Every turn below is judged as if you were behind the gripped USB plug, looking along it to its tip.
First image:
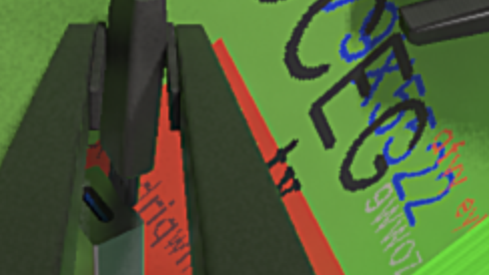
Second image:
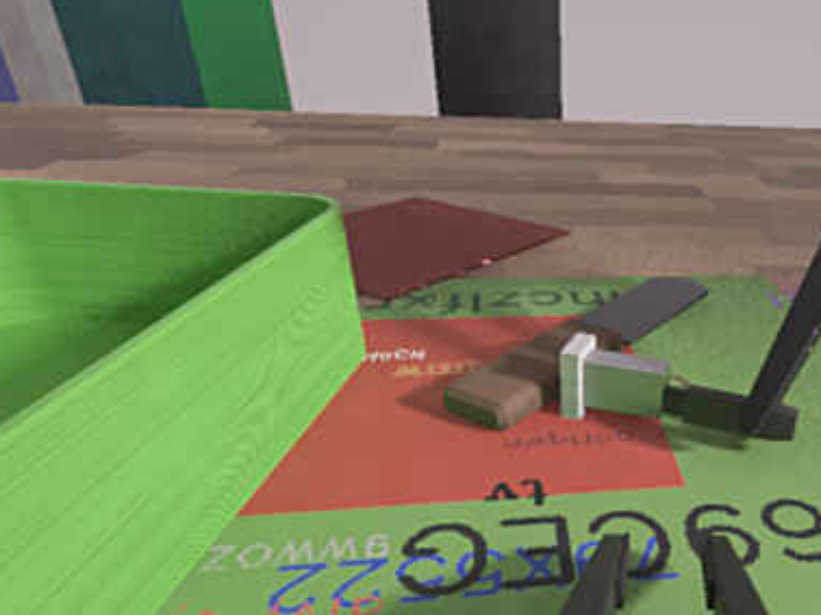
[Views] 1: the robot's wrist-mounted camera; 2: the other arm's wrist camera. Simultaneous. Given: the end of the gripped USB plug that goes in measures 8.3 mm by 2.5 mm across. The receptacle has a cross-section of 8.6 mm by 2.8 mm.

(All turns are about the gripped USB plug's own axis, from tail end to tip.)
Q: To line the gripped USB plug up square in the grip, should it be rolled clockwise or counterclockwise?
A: clockwise
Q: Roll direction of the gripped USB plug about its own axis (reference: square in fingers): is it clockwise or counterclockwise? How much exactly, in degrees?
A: counterclockwise, 24°
